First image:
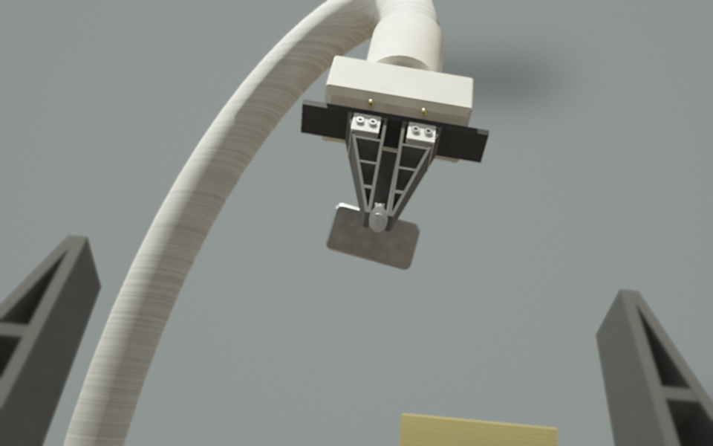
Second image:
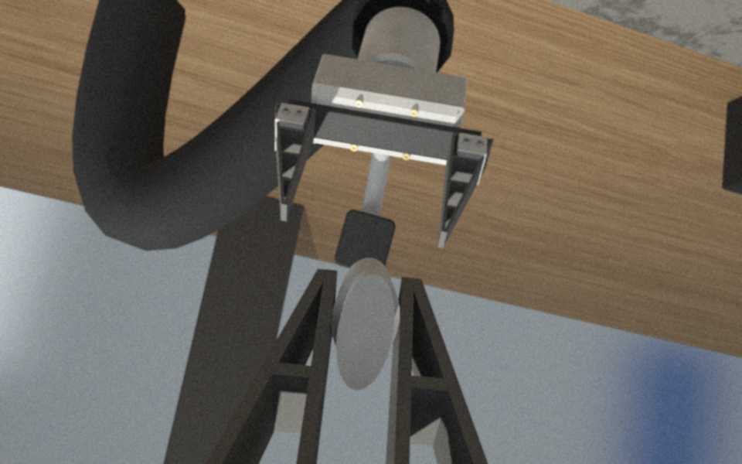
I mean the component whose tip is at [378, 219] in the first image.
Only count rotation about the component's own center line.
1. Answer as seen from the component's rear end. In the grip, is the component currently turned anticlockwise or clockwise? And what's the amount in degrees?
4° clockwise
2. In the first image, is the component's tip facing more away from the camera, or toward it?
toward
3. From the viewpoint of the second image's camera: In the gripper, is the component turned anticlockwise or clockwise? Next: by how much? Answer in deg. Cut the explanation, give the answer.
4° clockwise
